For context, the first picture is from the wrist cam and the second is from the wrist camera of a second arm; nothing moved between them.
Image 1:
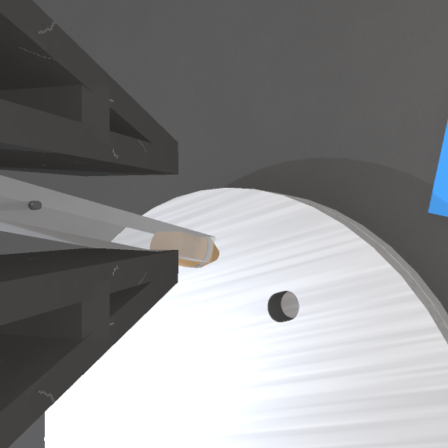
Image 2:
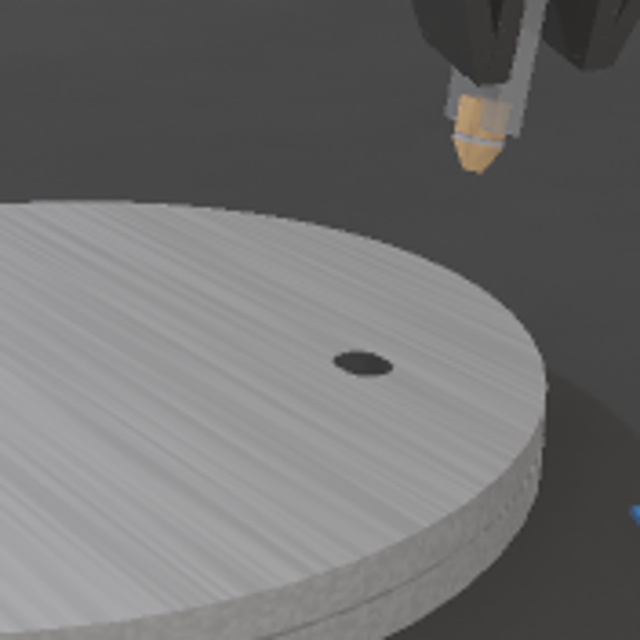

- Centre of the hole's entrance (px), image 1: (282, 306)
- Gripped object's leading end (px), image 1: (213, 254)
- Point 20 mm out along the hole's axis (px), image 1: (206, 325)
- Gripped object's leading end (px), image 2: (472, 170)
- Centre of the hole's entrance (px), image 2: (363, 363)
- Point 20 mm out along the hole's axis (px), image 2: (368, 193)
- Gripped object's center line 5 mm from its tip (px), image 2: (481, 125)
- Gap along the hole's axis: 22.5 mm
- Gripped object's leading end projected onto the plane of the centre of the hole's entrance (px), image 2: (463, 360)
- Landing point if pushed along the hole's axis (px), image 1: (298, 251)

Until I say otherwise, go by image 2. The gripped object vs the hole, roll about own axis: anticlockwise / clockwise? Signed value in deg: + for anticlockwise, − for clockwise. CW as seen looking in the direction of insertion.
-15.0

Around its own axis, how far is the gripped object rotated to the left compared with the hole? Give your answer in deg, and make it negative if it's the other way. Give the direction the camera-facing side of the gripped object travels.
+15.0

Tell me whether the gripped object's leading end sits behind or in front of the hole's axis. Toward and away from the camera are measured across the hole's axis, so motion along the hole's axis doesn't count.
Behind

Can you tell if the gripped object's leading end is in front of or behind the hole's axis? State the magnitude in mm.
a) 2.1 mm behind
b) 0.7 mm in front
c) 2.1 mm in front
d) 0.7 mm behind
a

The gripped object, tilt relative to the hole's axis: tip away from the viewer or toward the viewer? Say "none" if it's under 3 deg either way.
Toward

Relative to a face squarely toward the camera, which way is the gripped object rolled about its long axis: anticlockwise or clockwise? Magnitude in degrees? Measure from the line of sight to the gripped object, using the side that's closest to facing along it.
Unclear from this view: somewhere between 12.0 deg anticlockwise and 42.0 deg anticlockwise. I'd look again from closer, or from another side.

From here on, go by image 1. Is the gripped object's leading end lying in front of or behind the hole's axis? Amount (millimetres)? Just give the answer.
In front, 5.1 mm
